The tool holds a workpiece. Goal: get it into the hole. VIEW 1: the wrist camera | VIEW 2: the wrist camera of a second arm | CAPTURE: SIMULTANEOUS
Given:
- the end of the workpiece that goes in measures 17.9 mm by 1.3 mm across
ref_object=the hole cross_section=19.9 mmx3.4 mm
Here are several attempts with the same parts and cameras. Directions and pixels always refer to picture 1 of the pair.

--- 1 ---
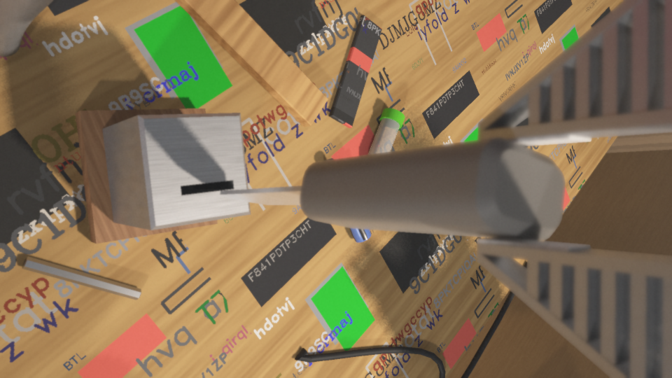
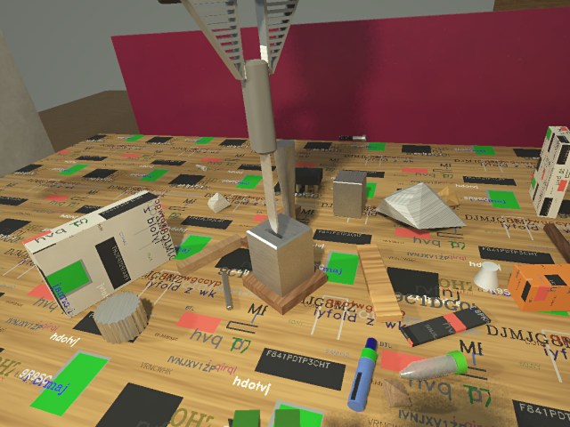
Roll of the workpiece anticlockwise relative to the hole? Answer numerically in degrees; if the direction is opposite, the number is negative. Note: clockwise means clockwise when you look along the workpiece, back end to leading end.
-19
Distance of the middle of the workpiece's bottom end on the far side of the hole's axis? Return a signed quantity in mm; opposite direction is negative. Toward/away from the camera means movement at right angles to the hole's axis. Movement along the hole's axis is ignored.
+7.1
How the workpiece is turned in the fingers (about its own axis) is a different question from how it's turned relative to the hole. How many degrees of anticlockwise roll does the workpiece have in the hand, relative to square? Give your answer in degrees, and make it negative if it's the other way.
-11
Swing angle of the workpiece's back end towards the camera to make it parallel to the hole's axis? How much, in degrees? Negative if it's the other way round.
-3
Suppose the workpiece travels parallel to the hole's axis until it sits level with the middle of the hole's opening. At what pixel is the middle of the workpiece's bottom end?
(226, 198)
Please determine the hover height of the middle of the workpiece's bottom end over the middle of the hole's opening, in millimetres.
7.6

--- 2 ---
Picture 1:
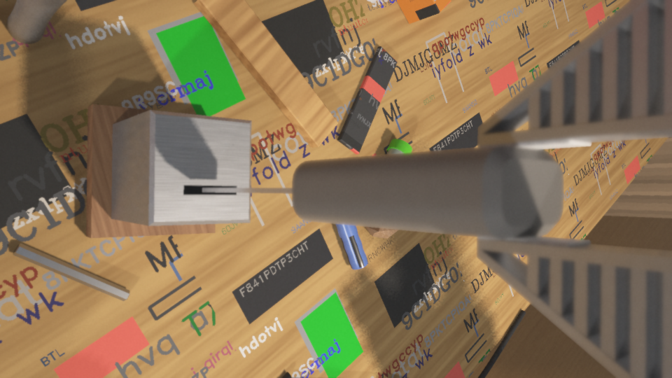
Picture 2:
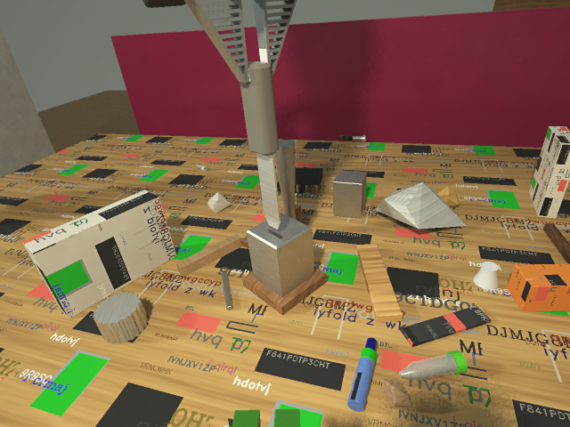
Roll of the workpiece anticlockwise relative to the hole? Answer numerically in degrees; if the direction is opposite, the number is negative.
0
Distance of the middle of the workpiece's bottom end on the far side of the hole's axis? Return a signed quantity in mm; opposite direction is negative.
0.0
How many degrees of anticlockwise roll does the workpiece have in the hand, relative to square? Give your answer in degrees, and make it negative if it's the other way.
0
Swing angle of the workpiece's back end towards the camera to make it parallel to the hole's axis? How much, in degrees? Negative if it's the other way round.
0
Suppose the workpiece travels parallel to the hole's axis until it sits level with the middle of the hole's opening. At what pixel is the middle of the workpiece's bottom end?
(211, 190)
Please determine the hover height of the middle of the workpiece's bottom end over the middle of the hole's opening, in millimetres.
5.8
